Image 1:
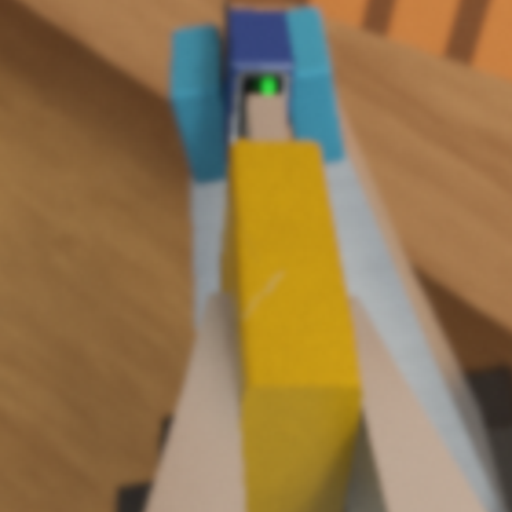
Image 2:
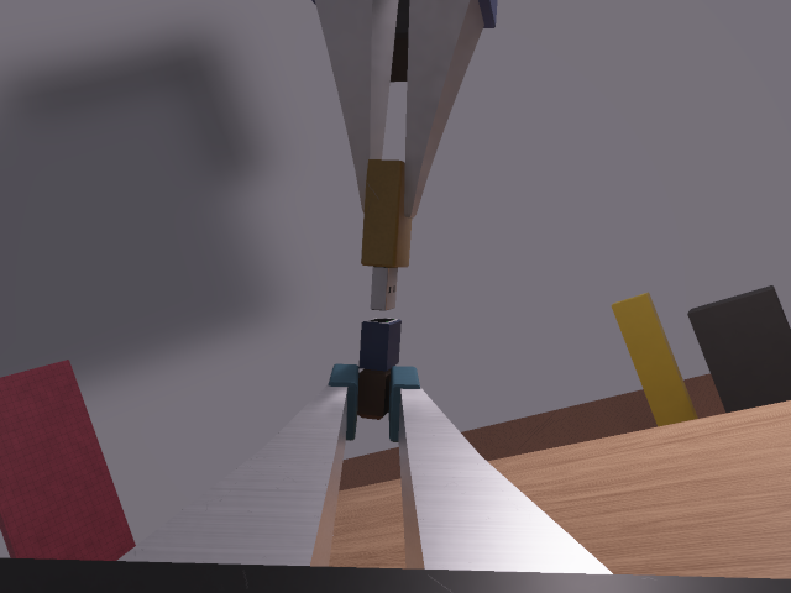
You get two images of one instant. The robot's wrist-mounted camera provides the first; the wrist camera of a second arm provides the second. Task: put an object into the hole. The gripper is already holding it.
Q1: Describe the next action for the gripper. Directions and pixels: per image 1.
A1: It's lined up and straight, so slide it straight in.
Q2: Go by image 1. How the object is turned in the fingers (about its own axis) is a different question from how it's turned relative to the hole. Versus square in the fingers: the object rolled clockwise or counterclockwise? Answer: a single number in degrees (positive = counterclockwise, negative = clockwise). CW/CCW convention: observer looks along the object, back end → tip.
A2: 0.0
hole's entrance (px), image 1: [259, 116]
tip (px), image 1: [261, 133]
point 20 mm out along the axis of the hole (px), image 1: [271, 238]
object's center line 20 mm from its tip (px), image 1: [273, 262]
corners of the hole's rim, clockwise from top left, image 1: [242, 74], [284, 75], [275, 157], [235, 156]
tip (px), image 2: [383, 308]
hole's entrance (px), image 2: [382, 320]
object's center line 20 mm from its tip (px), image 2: [387, 238]
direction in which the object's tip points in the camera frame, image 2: [-0.06, 1.00, 0.06]
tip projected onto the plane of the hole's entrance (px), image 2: [382, 320]
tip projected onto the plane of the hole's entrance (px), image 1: [259, 116]
